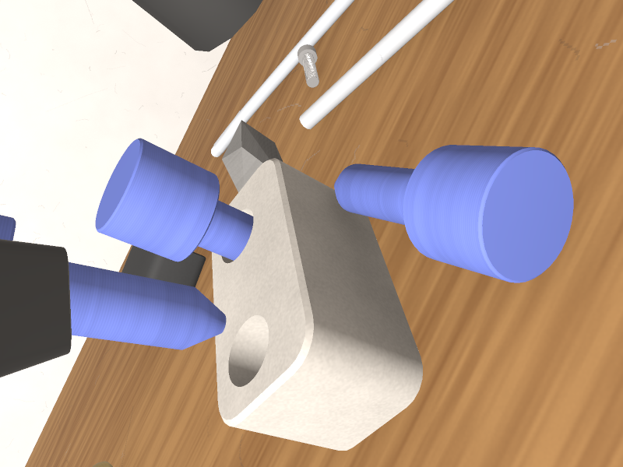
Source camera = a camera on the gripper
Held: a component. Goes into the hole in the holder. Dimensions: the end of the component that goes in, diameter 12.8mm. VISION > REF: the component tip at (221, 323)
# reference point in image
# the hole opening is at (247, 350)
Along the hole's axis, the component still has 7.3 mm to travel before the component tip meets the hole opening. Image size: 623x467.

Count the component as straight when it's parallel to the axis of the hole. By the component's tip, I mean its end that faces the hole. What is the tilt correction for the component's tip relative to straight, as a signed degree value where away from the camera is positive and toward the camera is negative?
+1.7°
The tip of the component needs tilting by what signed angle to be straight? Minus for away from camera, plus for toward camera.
-1.7°
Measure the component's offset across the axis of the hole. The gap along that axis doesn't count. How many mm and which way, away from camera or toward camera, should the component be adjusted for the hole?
1 mm toward the camera.
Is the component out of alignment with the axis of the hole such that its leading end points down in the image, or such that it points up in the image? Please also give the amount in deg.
up, 8.0°
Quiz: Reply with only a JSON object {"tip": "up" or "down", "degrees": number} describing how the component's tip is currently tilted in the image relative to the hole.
{"tip": "up", "degrees": 8.0}
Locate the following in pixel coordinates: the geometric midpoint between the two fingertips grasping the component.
(27, 298)
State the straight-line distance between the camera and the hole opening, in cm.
11.9 cm
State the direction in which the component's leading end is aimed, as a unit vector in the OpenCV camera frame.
[0.83, 0.24, 0.51]
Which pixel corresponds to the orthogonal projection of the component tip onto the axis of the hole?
(218, 340)
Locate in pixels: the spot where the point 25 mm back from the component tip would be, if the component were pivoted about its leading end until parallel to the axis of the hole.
(105, 285)
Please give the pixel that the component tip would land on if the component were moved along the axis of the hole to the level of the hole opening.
(250, 333)
